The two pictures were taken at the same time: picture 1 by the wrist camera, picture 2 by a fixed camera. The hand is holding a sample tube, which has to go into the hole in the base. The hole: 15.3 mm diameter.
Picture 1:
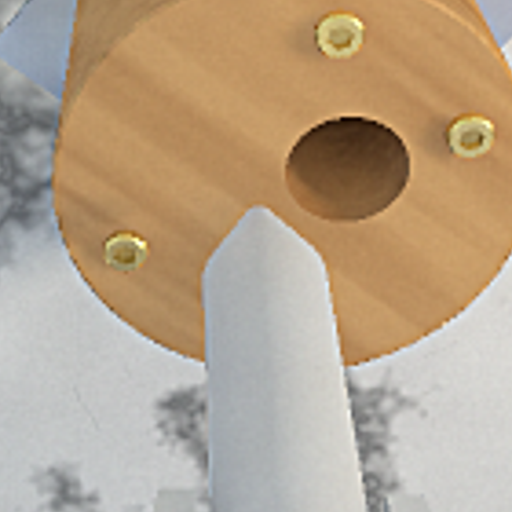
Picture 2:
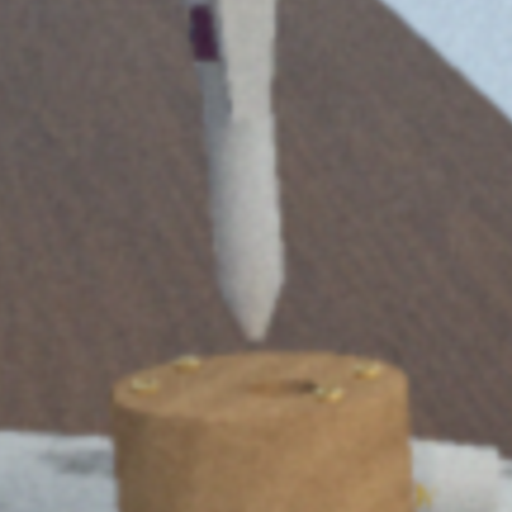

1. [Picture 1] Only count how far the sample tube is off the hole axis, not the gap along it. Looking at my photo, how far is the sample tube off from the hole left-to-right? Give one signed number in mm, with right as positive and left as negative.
-12 mm

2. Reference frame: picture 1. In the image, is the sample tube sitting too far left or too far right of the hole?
Left
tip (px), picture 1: (258, 218)
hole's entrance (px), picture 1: (347, 170)
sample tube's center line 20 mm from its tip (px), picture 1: (269, 325)
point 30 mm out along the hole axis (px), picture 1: (383, 325)
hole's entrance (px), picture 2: (281, 388)
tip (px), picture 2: (254, 338)
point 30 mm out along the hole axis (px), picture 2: (270, 242)
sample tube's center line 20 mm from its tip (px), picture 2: (247, 242)
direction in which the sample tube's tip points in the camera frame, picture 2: [0.08, 1.00, 0.05]
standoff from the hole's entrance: 8 mm
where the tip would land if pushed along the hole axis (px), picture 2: (257, 378)
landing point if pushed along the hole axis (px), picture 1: (254, 180)
